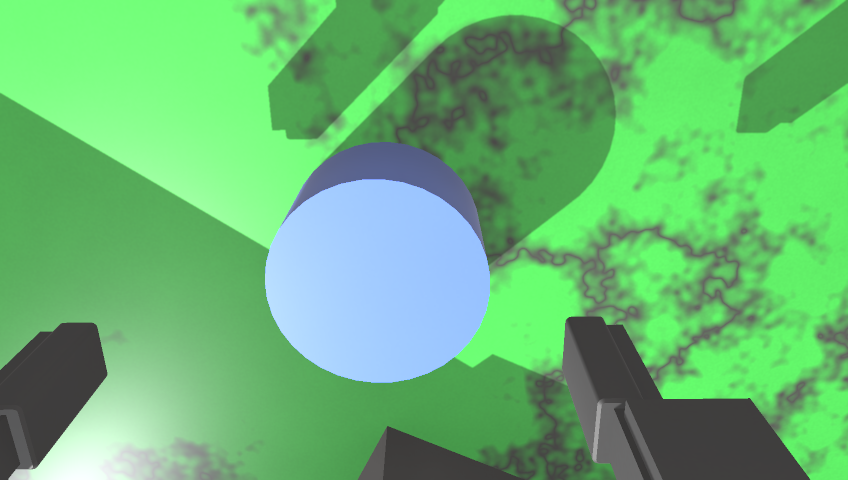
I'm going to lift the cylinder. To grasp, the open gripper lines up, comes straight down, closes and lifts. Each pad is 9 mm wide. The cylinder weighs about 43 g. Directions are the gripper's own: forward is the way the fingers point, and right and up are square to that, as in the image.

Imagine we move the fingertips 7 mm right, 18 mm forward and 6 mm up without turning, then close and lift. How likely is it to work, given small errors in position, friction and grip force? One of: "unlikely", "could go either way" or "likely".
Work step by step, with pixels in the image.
Open fingertips: (168, 278) and (582, 273)
Their height above the table: 22 mm
Way in: clear.
The fingers overlap it by 7 mm from their tips.
Width at the pads: 44 mm
Once gripped, the pads press on it head-on.
Weight: about 43 g
Center of mass: (381, 258), 1 mm horizontally from the middle of where it's gripped
The pads can hold that.
Answer: likely

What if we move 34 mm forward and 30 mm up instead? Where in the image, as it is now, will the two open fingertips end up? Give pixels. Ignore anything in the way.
(144, 151) and (542, 145)
